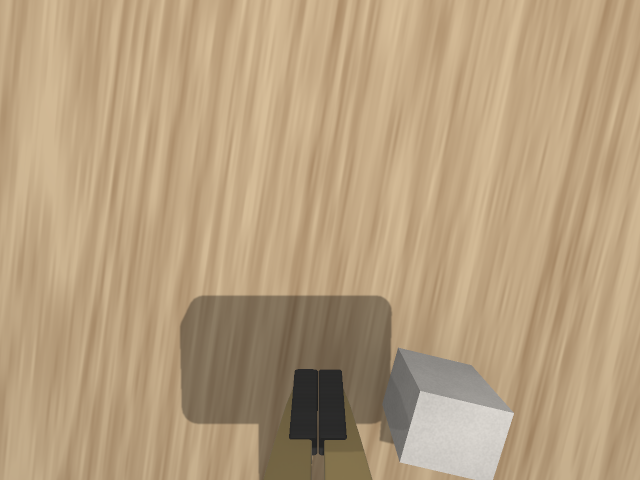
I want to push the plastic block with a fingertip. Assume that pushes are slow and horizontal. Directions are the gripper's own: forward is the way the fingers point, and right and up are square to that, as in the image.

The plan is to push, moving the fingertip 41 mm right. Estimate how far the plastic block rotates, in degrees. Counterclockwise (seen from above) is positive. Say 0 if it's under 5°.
-25

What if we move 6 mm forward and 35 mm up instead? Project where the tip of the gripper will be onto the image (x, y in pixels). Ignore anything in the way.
[318, 277]
